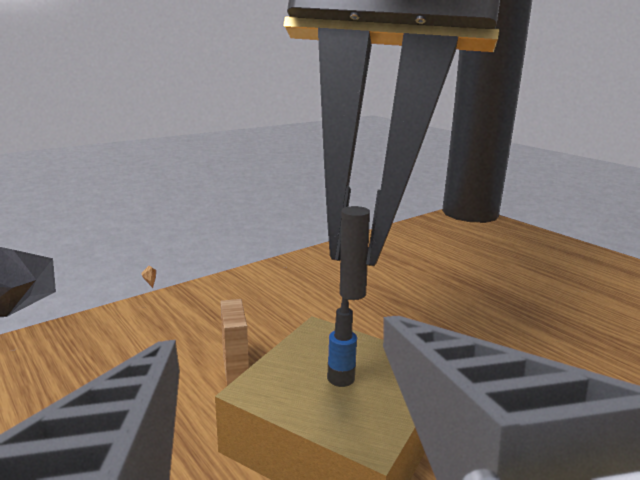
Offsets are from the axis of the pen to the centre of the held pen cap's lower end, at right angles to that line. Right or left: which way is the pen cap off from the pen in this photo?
It's off to the right.
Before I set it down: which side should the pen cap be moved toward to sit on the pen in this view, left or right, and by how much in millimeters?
Left, 4 millimeters
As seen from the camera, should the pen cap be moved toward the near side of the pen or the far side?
far
